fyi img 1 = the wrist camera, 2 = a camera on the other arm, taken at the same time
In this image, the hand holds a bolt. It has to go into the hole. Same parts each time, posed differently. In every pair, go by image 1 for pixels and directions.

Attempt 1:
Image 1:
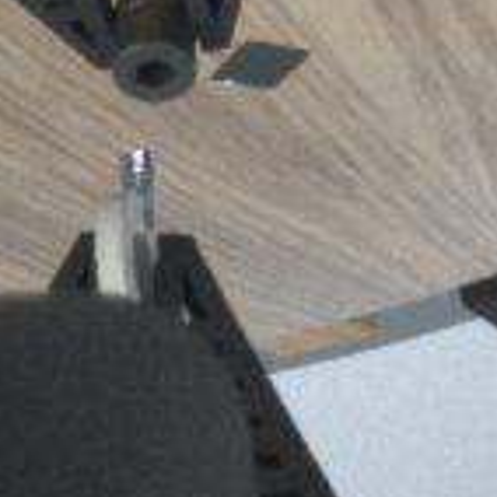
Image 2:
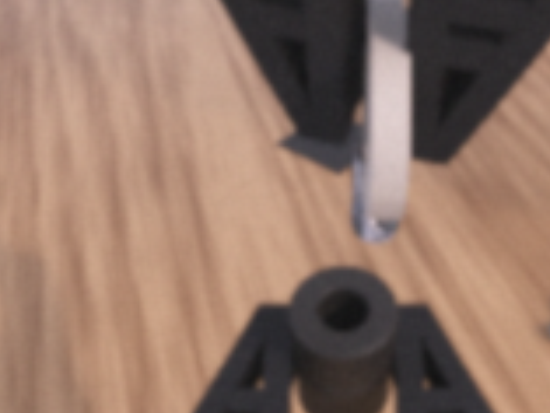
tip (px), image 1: (136, 157)
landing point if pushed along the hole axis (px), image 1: (138, 95)

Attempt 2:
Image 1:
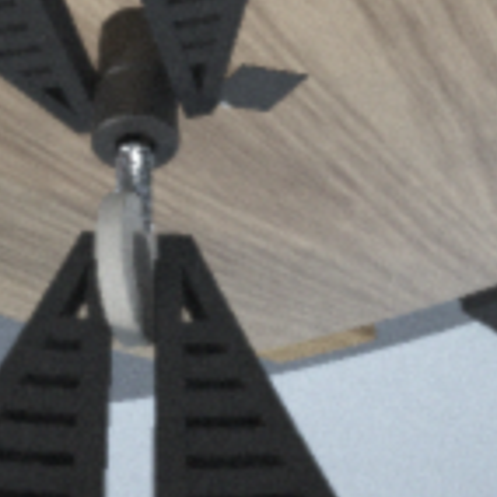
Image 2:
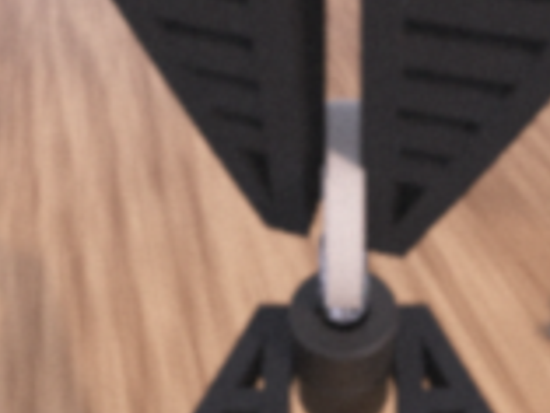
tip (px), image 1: (134, 155)
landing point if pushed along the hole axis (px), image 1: (134, 146)

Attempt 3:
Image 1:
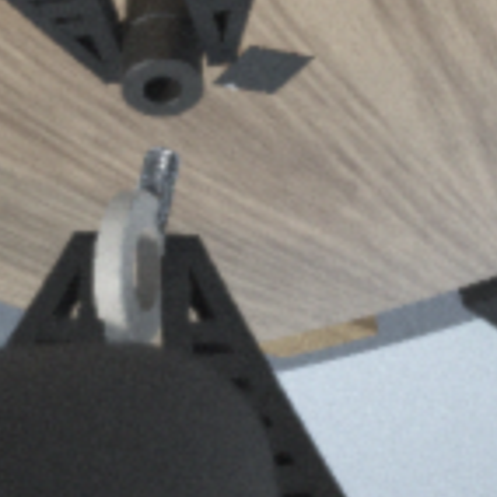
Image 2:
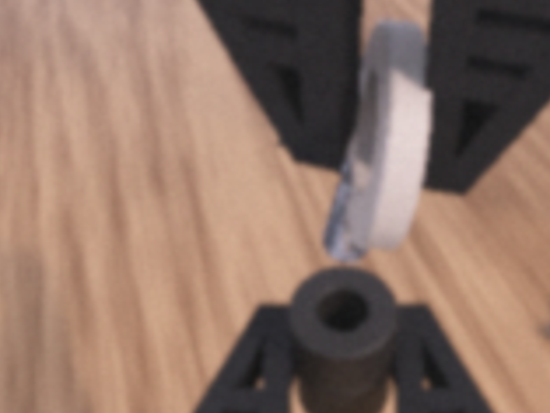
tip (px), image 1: (163, 158)
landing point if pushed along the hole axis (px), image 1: (162, 97)

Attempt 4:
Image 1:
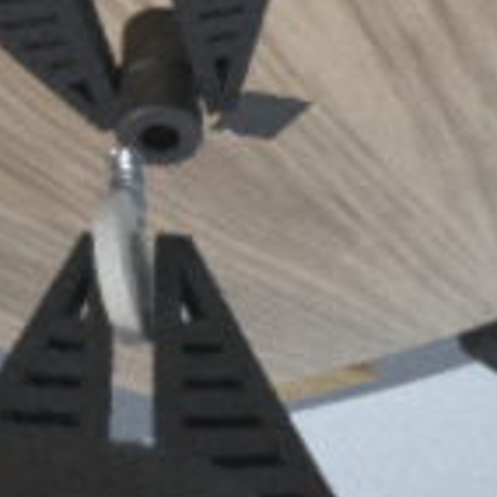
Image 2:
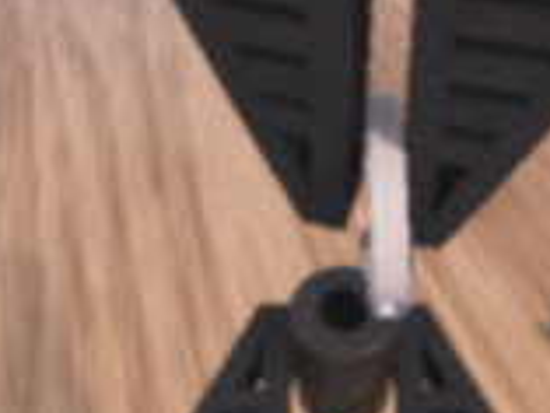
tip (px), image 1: (124, 159)
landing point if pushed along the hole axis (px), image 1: (124, 140)

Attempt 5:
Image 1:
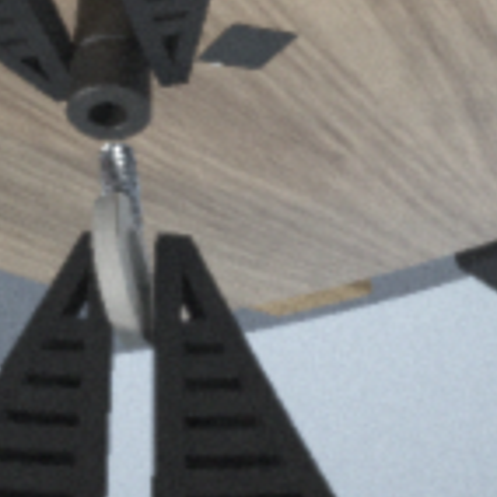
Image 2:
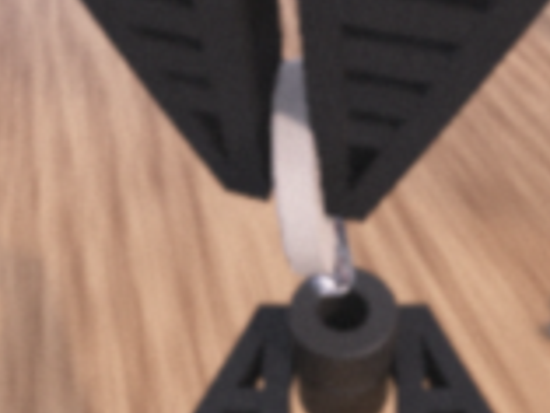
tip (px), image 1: (116, 152)
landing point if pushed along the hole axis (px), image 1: (118, 116)
